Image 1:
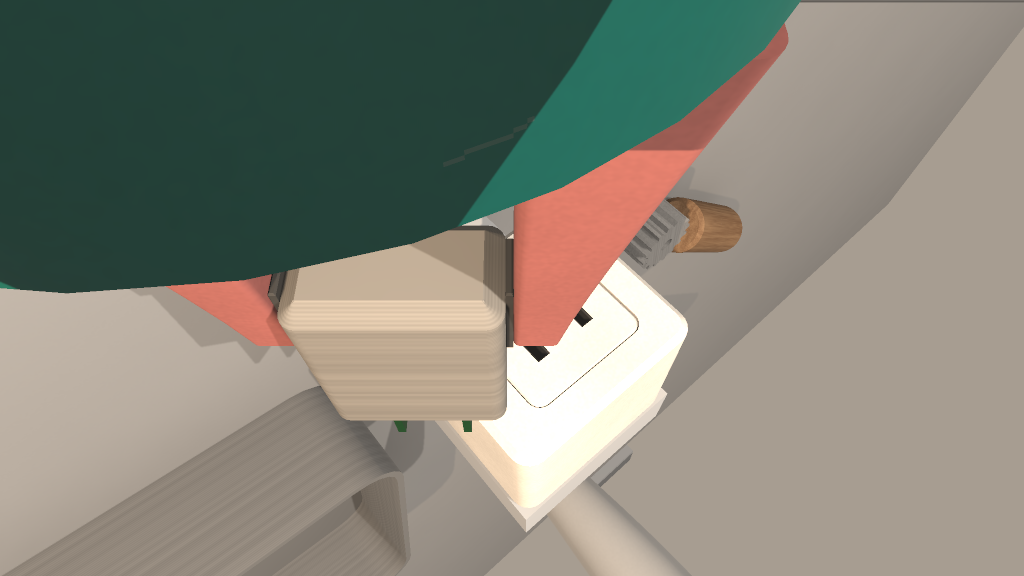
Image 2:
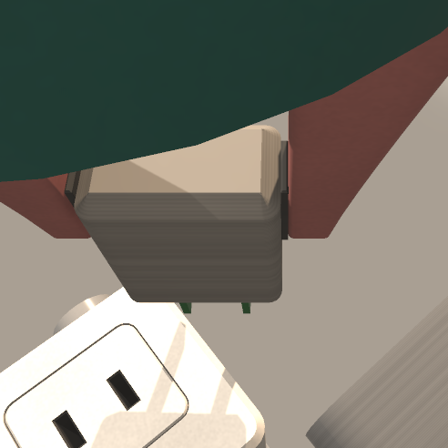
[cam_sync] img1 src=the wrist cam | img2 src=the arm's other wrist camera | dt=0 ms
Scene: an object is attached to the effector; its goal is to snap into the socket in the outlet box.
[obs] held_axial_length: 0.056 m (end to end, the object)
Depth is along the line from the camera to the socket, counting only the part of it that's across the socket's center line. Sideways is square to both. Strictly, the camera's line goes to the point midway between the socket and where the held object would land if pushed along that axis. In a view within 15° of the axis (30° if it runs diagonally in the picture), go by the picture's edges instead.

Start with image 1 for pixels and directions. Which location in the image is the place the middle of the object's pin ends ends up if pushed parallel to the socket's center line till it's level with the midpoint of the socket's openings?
[439, 425]
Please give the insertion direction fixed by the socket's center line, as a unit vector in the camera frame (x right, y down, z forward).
[0.02, 0.49, 0.87]
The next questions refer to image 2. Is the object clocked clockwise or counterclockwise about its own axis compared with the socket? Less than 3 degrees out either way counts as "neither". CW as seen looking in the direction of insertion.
clockwise
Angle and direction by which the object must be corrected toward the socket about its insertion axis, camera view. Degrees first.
40.2° counterclockwise
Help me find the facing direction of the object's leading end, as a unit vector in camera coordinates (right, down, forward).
[0.00, 0.50, 0.86]
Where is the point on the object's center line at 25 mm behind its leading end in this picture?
[204, 253]
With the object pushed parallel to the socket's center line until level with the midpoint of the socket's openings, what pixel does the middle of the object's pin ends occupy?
[219, 308]
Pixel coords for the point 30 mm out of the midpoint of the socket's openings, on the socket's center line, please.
[50, 373]
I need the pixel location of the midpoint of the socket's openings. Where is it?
[96, 410]
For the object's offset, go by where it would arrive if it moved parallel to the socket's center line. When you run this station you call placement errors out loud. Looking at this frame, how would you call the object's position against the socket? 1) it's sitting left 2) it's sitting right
2
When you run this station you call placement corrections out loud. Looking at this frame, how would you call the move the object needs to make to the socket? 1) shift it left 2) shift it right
1
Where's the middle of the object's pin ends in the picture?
[218, 300]
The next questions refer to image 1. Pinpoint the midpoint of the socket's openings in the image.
[553, 327]
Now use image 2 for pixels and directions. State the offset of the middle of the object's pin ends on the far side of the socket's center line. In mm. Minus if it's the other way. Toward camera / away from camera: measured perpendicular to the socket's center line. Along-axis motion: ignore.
+5
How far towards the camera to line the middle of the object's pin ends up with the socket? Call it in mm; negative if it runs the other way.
+5
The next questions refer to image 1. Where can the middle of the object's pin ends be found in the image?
[436, 417]
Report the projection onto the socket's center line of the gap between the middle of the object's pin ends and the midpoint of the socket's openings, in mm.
5
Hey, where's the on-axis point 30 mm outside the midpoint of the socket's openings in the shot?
[559, 254]
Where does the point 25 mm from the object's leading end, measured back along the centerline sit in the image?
[421, 365]
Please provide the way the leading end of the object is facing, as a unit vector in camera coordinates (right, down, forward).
[0.00, 0.50, 0.86]
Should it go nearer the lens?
No
